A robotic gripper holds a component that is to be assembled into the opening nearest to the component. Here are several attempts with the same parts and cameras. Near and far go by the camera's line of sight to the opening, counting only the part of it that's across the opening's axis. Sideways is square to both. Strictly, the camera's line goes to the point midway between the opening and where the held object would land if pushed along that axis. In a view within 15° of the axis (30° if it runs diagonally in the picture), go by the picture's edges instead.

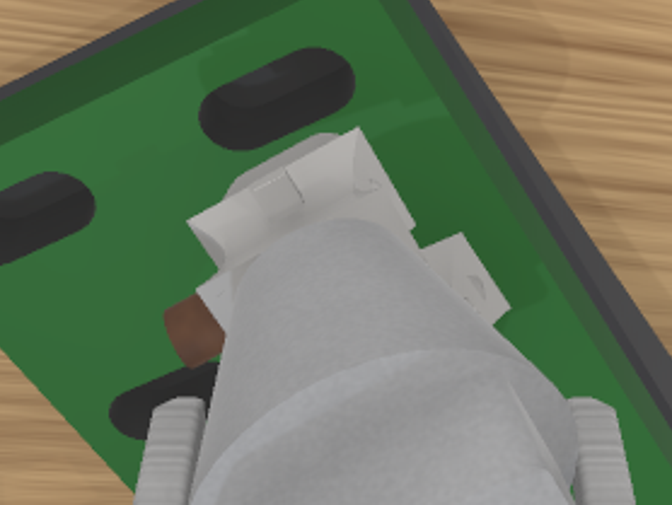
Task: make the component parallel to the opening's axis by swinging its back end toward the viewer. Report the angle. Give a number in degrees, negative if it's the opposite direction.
-7

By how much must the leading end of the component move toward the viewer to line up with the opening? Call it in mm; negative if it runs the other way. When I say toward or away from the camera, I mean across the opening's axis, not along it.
4

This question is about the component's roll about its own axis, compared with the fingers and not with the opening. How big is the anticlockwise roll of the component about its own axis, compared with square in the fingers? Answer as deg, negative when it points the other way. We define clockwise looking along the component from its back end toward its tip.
26

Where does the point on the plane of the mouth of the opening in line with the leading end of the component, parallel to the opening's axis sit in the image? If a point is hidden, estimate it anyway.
[294, 126]

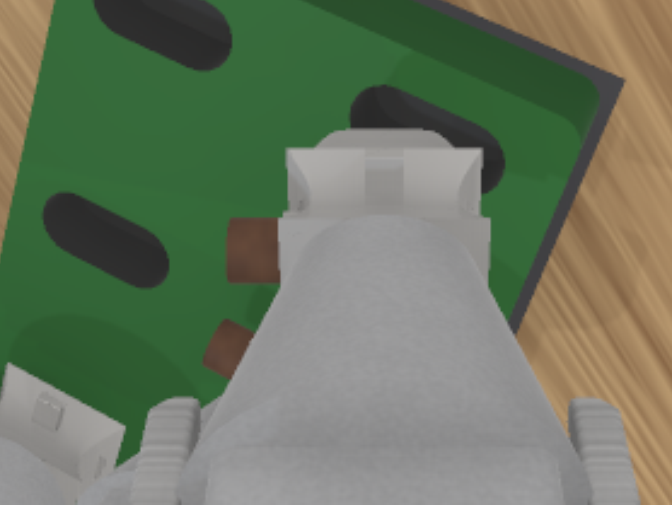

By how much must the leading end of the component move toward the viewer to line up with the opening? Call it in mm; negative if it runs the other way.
-1

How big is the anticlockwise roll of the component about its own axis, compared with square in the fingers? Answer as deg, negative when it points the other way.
0

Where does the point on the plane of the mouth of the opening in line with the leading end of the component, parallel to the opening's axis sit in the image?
[410, 120]

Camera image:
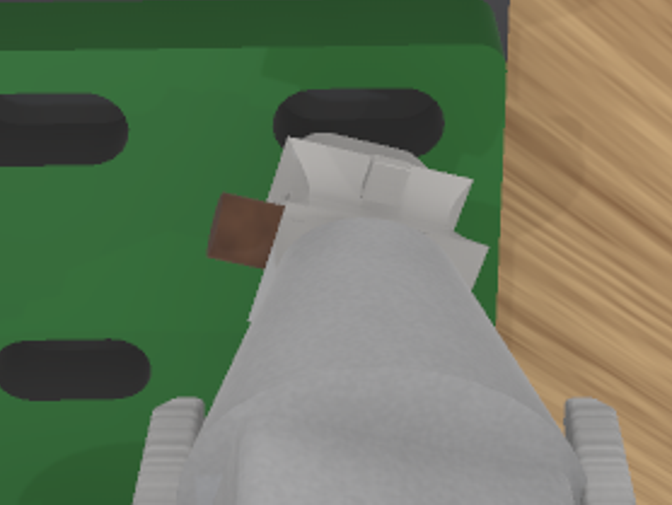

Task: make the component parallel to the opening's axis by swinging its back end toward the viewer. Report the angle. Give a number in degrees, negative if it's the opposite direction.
-1

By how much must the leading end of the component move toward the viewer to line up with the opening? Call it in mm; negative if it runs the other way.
3

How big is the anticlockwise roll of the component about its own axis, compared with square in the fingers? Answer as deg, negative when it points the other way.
-17

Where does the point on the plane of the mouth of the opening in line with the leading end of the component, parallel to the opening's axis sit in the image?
[357, 140]

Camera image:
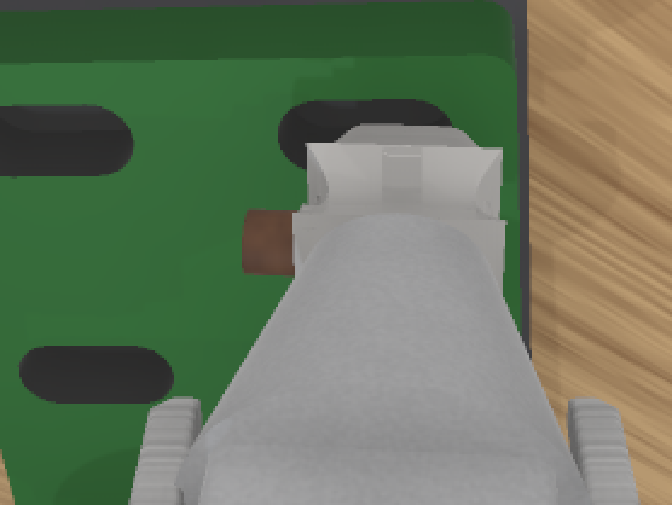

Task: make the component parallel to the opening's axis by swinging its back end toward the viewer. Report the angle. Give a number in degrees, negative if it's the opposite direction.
0

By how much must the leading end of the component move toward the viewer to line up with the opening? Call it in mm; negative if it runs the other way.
1

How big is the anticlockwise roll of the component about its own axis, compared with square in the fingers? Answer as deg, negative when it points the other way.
0

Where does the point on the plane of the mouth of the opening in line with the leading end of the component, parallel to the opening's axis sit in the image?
[407, 148]

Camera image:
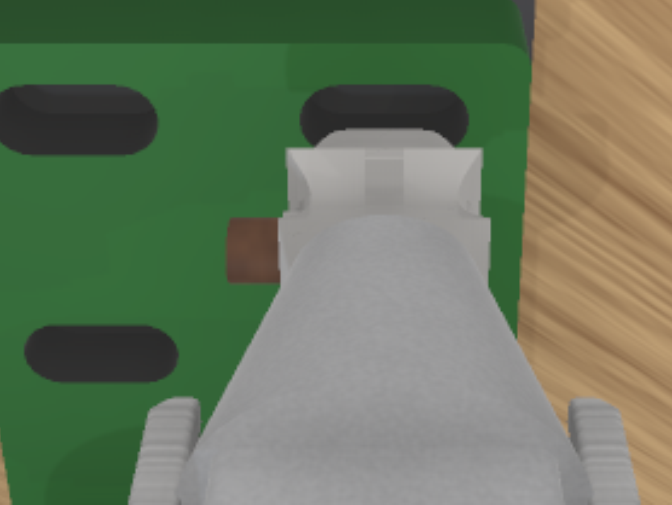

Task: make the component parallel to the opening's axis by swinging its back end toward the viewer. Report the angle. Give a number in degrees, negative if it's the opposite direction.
0

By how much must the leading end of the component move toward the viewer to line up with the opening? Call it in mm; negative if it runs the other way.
0

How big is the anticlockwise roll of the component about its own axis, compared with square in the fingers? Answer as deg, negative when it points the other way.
0

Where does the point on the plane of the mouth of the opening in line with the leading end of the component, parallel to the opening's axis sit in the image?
[384, 120]

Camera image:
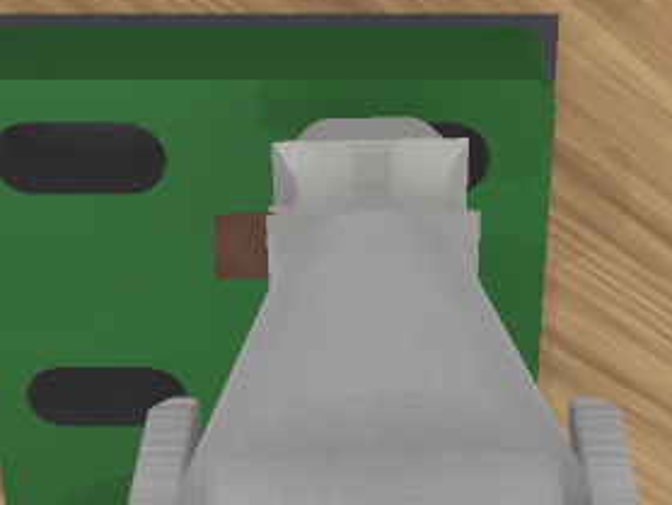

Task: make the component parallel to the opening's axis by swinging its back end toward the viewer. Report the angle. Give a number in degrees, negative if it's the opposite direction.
3

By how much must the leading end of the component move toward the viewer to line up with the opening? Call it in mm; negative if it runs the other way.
-3

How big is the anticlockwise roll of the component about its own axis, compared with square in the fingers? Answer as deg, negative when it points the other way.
0

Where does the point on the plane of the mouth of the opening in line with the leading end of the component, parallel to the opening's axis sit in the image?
[368, 140]

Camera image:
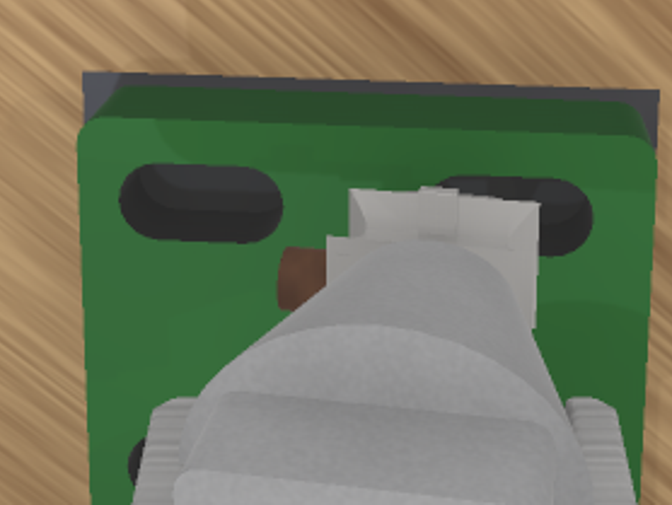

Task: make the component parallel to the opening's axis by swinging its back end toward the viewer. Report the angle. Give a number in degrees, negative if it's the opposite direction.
1

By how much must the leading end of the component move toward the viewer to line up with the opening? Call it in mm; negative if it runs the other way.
-1

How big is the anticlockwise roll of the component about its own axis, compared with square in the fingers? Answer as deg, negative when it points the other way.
0

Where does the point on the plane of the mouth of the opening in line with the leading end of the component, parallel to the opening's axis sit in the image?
[452, 205]

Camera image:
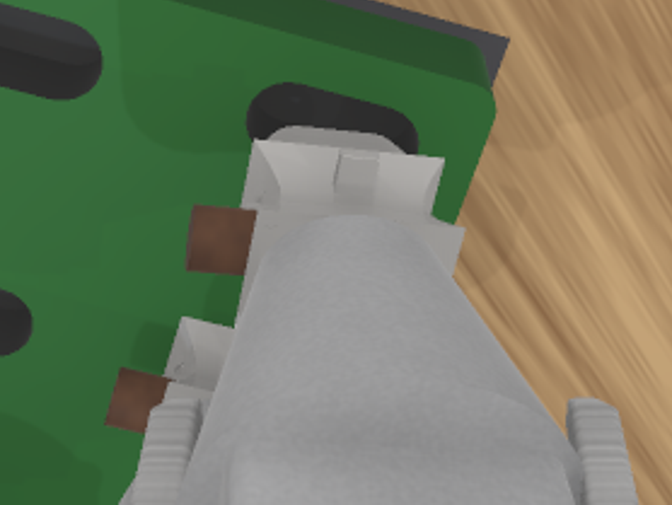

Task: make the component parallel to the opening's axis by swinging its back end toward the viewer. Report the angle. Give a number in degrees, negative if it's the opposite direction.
5

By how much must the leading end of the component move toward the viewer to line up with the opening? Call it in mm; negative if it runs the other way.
2

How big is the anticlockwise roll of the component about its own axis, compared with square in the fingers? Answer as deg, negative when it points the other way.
-12

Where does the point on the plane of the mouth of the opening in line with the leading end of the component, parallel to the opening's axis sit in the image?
[330, 148]
